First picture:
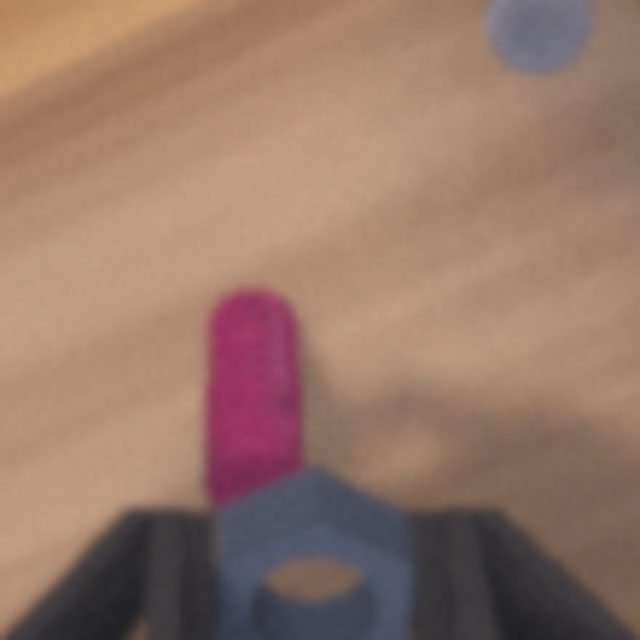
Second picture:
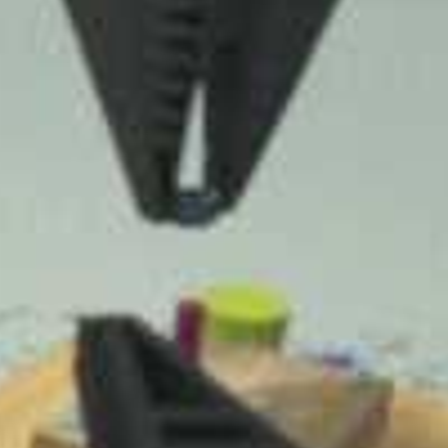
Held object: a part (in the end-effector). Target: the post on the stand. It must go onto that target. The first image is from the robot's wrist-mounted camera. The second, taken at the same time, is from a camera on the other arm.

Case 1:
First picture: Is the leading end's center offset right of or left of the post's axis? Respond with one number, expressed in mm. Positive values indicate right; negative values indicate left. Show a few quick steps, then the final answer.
Leading end at [310, 549], post at [253, 486]
Gap along the axis ≈ 14.1 mm
Pushed straight on, it lands at [304, 400]
Its miss has a component of 52.9 px right
Scale that way ≈ 17.62 px/mm
Offset = 52.9 / 17.62 = 3.0 mm
So: 3.0
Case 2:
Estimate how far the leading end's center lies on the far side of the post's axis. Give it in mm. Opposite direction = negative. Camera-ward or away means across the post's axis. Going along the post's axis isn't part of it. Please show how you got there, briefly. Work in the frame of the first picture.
The first picture: leading end at [310, 549], post at [253, 486]
The second picture: leading end at [189, 220], post at [191, 303]
Let g be the gap along the axis, d the offset away from the first picture's camera, and s the offset to the right in the first picture
s ≈ 3.0 mm
In the first picture it looks 3.3 mm out along the axis: 0.57 g + 0.82 d - 0.01 s = 3.3
In the second picture it looks 15.4 mm out along the axis: 0.94 g - 0.26 d + 0.24 s = 15.4
Solving: g = 14.0 mm, d = -5.7 mm
So: -5.7
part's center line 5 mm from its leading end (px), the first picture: [313, 608]
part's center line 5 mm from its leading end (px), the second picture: [191, 194]
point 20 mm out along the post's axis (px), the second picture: [200, 200]
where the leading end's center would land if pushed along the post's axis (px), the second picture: [182, 291]
